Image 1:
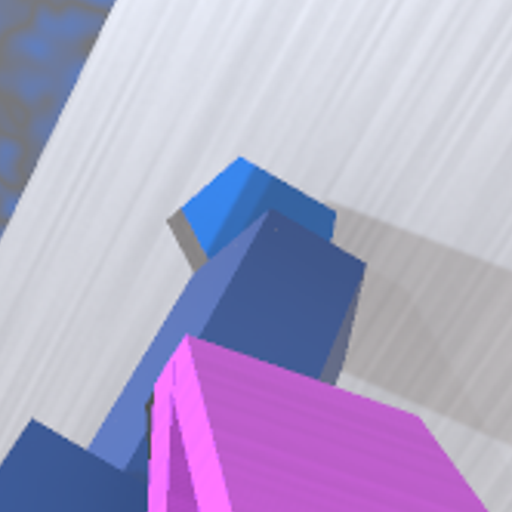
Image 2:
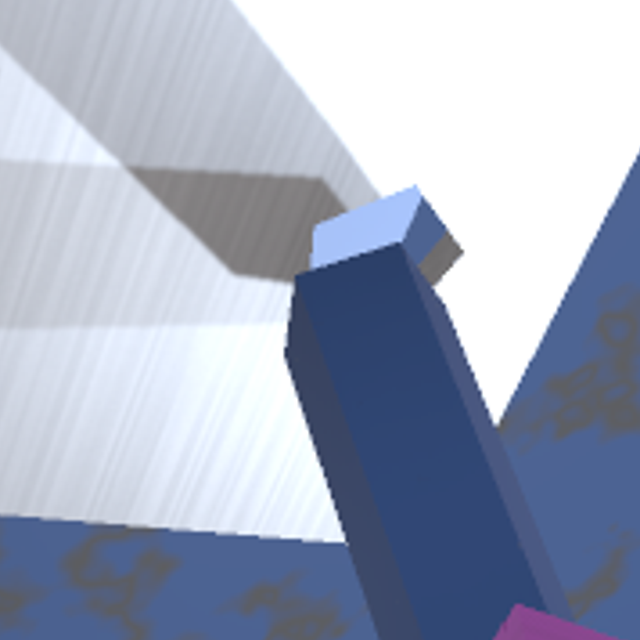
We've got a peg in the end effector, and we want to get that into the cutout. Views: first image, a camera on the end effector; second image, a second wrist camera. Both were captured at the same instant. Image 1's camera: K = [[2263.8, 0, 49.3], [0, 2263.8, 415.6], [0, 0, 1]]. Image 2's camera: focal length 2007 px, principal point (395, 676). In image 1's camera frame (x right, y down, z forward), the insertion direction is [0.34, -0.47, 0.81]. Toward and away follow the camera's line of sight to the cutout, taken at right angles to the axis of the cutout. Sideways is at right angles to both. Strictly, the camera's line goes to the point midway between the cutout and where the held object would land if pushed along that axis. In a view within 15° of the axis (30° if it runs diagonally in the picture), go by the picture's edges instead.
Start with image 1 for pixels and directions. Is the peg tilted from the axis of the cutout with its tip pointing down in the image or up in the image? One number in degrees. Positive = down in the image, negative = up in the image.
+5
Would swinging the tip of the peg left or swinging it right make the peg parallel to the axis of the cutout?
right
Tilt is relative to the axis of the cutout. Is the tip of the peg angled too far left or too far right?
Too far left
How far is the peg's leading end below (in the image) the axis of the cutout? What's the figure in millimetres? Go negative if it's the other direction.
+1.1
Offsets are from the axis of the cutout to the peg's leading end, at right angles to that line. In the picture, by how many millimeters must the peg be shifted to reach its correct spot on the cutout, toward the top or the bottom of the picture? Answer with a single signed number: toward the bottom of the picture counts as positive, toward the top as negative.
-1.1 mm
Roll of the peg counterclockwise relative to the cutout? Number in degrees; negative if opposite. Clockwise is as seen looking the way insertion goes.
-1
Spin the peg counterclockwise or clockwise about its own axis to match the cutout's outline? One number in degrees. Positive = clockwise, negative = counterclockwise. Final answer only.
-1
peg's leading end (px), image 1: (282, 295)
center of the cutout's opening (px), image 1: (254, 243)
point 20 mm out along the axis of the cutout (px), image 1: (193, 337)
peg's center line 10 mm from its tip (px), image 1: (262, 336)
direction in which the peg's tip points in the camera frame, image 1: [0.26, -0.40, 0.88]
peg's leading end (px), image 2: (359, 311)
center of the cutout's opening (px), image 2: (380, 262)
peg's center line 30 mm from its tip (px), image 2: (449, 550)
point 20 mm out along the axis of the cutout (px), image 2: (454, 389)
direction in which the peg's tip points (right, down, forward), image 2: [-0.26, -0.78, 0.57]
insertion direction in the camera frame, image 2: [-0.34, -0.70, 0.63]
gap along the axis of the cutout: 7.6 mm
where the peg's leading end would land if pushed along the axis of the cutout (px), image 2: (333, 264)
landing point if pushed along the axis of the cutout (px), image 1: (303, 260)
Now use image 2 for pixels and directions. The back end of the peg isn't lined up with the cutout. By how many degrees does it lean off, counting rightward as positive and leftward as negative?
-6°
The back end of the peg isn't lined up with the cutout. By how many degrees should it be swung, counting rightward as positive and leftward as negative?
+6°
